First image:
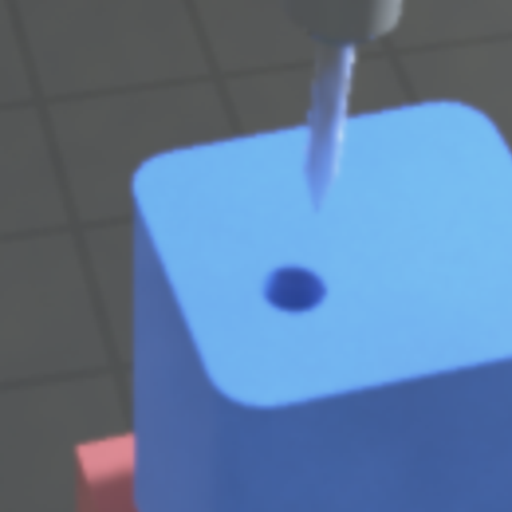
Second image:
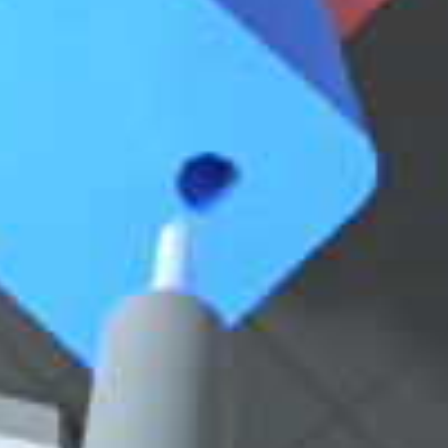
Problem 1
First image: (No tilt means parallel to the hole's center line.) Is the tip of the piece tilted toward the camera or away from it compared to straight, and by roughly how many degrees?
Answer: Toward the camera, 5°
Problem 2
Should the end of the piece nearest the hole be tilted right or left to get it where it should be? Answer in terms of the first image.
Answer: right
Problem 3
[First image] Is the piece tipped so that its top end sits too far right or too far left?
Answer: right
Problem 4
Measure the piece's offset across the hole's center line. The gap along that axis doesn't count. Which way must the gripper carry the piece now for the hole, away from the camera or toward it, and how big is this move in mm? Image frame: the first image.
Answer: Toward the camera, 2.3 mm.
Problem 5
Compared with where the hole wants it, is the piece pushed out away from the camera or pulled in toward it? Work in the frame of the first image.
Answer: Pushed out
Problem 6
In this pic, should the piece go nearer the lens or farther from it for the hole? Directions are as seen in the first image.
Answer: Nearer
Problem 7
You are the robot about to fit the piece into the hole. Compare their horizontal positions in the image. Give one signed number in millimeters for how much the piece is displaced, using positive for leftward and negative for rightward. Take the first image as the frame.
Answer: -1.6 mm
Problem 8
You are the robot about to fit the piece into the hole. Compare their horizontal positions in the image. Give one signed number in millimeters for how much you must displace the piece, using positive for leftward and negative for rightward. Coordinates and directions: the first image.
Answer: +1.6 mm
